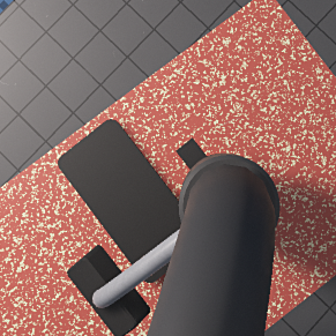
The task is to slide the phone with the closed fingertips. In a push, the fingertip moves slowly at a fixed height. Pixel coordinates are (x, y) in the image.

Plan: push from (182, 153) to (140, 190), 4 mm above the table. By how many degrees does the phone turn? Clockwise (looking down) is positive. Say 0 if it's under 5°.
0
